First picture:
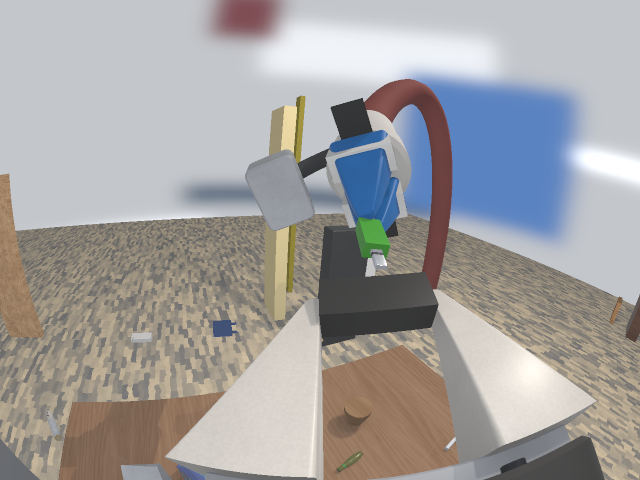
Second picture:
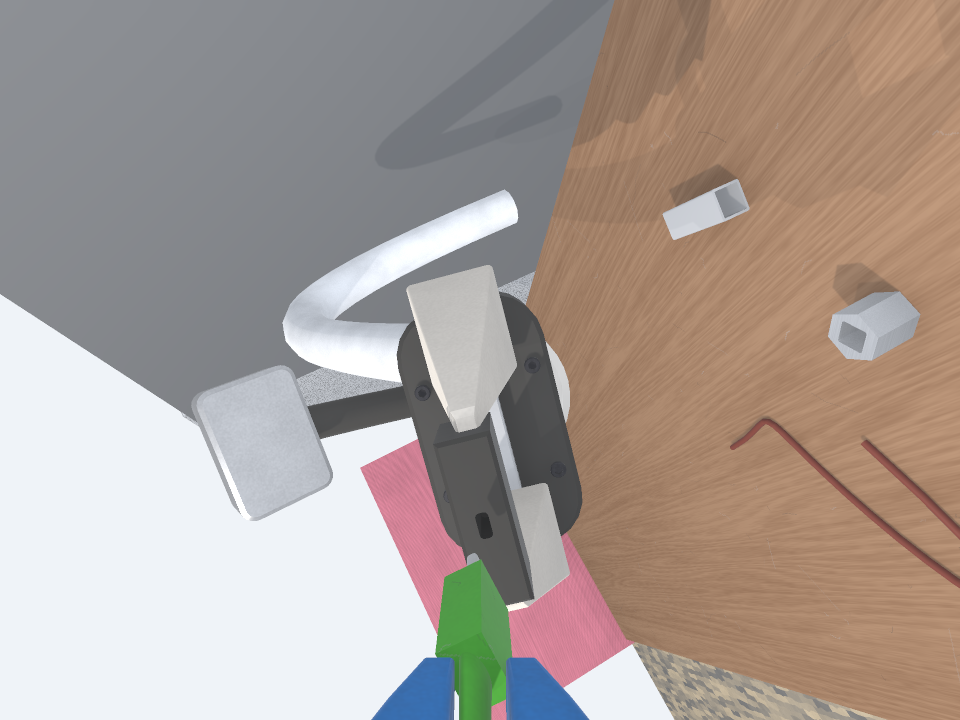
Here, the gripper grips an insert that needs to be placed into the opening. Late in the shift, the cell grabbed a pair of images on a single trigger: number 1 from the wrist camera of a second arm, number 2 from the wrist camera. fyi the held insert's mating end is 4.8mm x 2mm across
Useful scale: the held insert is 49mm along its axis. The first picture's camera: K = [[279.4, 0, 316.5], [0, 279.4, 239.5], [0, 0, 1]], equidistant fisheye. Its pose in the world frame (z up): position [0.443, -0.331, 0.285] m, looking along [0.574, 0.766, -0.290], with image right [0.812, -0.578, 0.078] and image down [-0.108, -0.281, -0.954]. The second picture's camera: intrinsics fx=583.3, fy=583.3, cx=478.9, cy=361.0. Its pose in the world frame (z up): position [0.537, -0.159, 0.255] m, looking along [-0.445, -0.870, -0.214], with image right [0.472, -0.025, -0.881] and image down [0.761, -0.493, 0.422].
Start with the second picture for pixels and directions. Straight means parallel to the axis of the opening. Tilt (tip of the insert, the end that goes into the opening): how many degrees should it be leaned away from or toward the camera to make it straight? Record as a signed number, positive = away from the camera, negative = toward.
-2°
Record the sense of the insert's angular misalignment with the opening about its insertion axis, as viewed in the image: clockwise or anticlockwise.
anticlockwise
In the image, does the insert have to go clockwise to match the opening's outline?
Yes.
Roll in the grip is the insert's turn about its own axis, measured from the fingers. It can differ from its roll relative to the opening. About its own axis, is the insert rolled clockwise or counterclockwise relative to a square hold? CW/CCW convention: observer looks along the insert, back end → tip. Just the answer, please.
counterclockwise
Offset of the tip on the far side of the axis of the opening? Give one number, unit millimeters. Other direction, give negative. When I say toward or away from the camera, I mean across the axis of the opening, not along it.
+5
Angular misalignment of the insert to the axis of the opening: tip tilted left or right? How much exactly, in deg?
1° left
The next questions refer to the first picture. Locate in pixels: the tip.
[381, 267]
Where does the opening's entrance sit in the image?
[372, 286]
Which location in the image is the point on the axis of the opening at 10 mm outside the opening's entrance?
[368, 268]
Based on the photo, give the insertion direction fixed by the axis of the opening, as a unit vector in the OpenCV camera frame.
[-0.01, 0.56, -0.83]
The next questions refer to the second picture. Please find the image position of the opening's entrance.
[484, 525]
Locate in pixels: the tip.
[476, 564]
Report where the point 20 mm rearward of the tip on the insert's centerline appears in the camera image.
[476, 626]
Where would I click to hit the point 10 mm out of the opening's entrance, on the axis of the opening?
[483, 549]
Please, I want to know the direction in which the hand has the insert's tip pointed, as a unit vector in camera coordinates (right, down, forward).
[0.00, -0.12, 0.99]
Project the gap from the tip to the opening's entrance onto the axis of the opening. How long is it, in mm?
7 mm
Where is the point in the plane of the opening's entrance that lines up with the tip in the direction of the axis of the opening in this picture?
[477, 547]
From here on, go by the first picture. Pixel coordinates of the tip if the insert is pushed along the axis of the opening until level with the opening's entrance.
[384, 280]
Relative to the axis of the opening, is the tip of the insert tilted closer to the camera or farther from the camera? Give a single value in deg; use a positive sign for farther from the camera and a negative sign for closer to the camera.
-1
